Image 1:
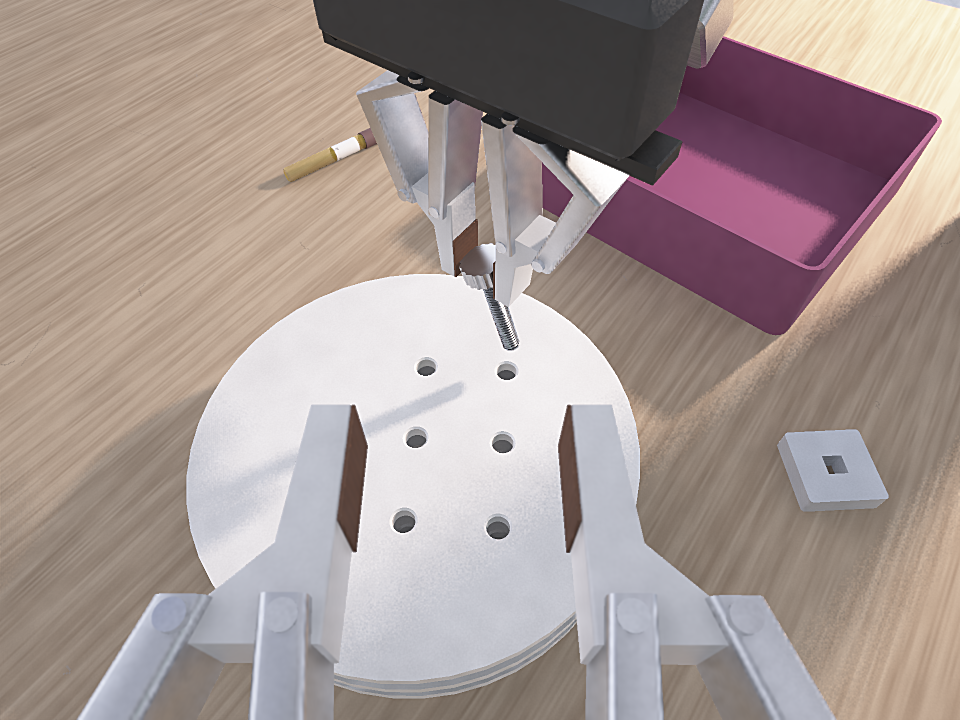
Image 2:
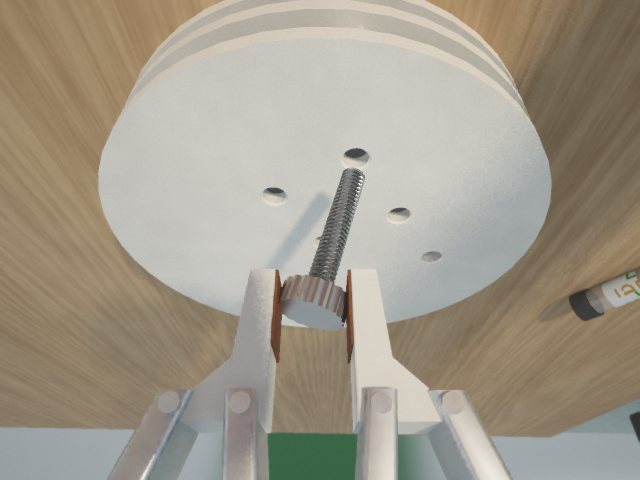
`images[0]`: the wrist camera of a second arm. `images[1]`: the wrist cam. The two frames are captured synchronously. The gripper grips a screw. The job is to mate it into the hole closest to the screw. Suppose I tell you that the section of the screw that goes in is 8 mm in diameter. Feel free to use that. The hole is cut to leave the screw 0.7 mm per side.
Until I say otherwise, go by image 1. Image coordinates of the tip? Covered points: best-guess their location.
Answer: [511, 344]
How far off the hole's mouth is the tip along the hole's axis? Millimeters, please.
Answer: 13.0 mm
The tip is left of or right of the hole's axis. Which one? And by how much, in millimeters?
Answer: Right, 1.8 mm
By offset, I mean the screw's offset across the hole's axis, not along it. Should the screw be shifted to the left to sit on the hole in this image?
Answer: Yes
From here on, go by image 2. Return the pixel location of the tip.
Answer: [354, 175]
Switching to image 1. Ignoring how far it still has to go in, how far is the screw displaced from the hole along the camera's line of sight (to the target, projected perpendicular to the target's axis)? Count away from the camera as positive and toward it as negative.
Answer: +5.1 mm
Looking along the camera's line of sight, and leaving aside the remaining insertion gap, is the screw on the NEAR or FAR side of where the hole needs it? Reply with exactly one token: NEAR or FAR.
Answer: FAR
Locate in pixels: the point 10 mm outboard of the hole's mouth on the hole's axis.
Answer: [507, 357]
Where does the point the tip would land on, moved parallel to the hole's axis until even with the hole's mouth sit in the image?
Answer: [510, 361]
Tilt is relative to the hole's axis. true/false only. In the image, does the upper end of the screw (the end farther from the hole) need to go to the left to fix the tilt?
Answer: false
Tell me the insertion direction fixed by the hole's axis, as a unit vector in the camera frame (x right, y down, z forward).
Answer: [0.02, 0.59, 0.81]
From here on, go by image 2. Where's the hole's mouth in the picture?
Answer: [355, 159]
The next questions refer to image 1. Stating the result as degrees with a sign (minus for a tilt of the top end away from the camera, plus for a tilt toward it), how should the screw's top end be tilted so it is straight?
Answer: +4°
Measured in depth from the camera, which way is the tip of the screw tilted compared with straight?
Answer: Toward the camera
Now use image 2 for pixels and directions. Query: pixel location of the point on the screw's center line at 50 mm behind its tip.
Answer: [310, 312]
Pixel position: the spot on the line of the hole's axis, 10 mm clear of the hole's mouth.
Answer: [356, 179]
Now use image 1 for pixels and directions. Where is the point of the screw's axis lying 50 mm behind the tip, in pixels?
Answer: [483, 261]
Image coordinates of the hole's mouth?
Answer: [506, 370]
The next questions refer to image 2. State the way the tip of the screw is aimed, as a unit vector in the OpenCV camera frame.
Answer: [0.28, -0.82, 0.50]
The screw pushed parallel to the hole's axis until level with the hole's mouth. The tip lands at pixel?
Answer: [353, 148]
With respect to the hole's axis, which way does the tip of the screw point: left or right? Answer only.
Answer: Right
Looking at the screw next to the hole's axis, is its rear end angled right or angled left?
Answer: Left
